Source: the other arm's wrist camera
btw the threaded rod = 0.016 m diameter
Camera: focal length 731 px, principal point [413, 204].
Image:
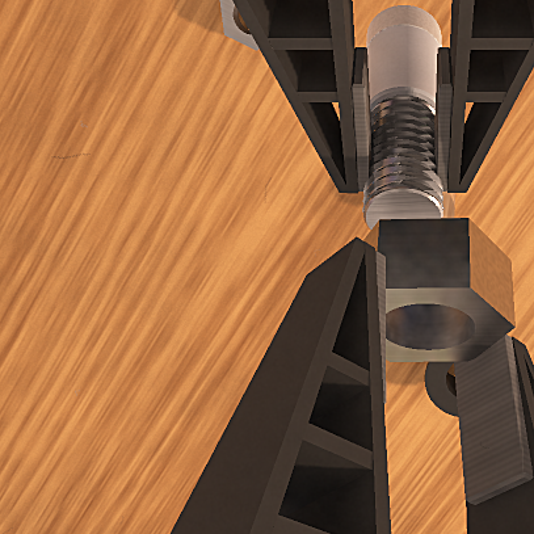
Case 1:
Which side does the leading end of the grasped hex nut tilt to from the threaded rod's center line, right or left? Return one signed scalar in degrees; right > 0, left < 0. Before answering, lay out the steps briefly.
Leading end at [427, 260]
10 mm back along its center line: [427, 309]
If it were straight, that would be at [429, 306]
The difference has a component of 2.0 px left
At about 5.88 px/mm, that's 2.0 / 5.88 = 0.3 mm
Its rear end leans asin(0.3 / 10) = 2° that way, so its leading end points right
Final answer: 2
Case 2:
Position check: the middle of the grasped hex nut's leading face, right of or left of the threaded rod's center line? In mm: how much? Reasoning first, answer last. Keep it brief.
Leading end at [427, 260], threaded rod at [403, 217]
Gap along the axis ≈ 12.0 mm
Pushed straight on, it lands at [426, 211]
Its miss has a component of 23.3 px right
Scale that way ≈ 5.23 px/mm
Offset = 23.3 / 5.23 = 4.5 mm
Final answer: right, 4.5 mm
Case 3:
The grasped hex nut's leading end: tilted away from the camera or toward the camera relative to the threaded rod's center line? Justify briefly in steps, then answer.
If it were straight, the grasped hex nut would be seen about 51° from end-on
It's seen about 57° from end-on
Its rear end leans 57 - 51 = 6° away from the camera, so its leading end points toward the camera
Final answer: toward
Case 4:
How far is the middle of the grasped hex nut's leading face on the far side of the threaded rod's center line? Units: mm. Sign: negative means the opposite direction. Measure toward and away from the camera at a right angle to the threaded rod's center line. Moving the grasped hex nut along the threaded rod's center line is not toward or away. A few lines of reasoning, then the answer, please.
Leading end at [427, 260], threaded rod at [403, 217]
Gap along the axis ≈ 12.0 mm
Pushed straight on, it lands at [426, 211]
Its miss has a component of 6.6 px toward the camera
Scale that way ≈ 3.53 px/mm
Offset = 6.6 / 3.53 = 1.9 mm
Final answer: -1.9
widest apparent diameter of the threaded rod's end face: 75 px
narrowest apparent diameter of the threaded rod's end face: 50 px
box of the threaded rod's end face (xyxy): [365, 191, 440, 242]
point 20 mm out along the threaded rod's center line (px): [403, 303]
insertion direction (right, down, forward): [-0.01, -0.73, 0.68]
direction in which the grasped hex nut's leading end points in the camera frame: [0.03, -0.79, 0.61]
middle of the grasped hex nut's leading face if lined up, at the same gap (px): [403, 266]
